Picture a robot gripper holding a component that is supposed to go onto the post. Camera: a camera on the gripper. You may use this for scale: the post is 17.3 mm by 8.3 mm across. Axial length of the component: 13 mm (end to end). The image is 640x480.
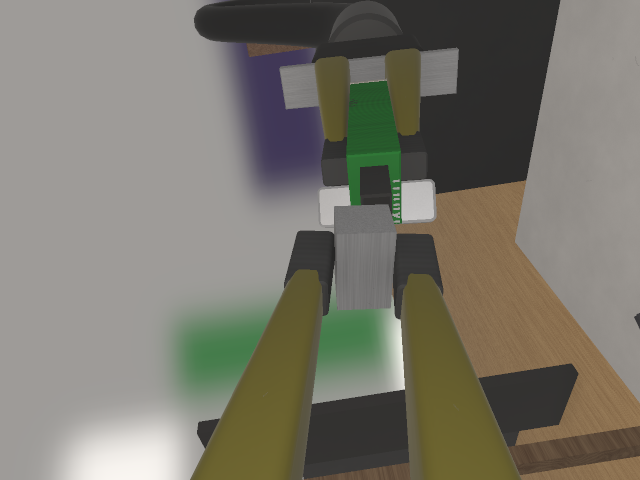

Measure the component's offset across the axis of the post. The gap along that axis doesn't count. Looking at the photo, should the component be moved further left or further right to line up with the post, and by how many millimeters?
Further right, 4.7 mm

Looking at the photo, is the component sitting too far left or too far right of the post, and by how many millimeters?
Too far left, 4.7 mm

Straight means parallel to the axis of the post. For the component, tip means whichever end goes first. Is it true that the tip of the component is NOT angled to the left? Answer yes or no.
no

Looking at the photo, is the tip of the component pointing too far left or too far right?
It's pointing too far left.

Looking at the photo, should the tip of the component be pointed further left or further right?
It should be pointed further right.

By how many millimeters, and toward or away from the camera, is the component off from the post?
1.1 mm toward the camera.

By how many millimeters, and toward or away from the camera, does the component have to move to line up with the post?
1.1 mm away from the camera.

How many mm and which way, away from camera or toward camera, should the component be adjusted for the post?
1.1 mm away from the camera.

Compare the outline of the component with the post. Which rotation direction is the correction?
Counterclockwise
